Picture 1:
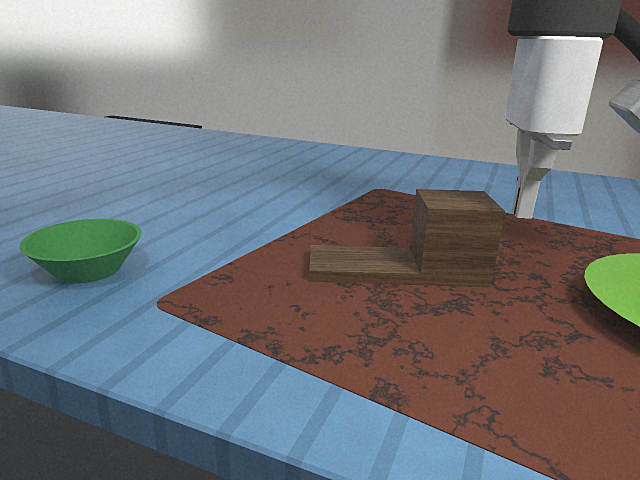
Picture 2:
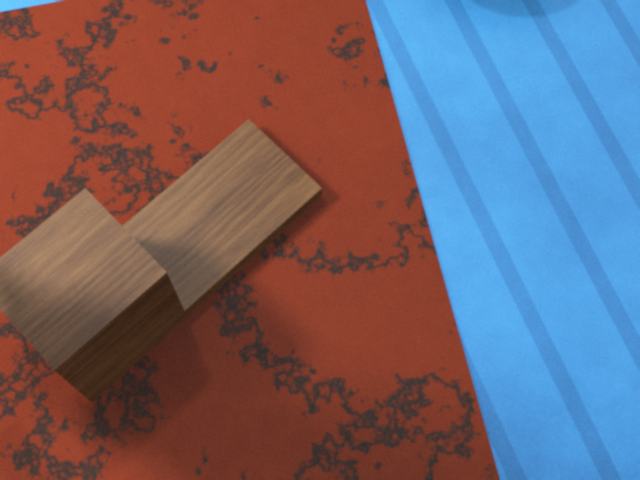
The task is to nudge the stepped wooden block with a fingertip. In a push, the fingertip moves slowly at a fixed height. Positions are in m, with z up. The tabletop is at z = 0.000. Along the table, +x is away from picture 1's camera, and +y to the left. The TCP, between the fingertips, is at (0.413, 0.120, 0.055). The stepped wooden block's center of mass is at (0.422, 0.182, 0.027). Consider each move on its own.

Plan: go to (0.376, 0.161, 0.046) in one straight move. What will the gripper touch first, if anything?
The stepped wooden block

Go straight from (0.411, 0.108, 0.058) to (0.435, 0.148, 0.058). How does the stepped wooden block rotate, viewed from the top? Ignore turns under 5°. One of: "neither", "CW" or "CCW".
CCW

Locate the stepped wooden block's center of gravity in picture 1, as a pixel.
(435, 242)

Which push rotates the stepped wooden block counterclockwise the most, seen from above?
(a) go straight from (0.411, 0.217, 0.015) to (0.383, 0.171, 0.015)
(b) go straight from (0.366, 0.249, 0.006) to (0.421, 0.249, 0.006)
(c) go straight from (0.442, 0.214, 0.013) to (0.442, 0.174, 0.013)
(a)

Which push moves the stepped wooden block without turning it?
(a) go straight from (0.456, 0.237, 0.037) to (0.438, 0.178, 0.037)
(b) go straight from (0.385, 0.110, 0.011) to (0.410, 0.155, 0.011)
(b)

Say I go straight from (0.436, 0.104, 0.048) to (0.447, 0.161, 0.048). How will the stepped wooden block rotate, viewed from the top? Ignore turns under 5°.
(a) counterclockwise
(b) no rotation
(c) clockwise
a

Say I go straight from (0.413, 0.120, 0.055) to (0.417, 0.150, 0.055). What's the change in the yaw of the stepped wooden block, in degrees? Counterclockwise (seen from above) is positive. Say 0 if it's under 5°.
0
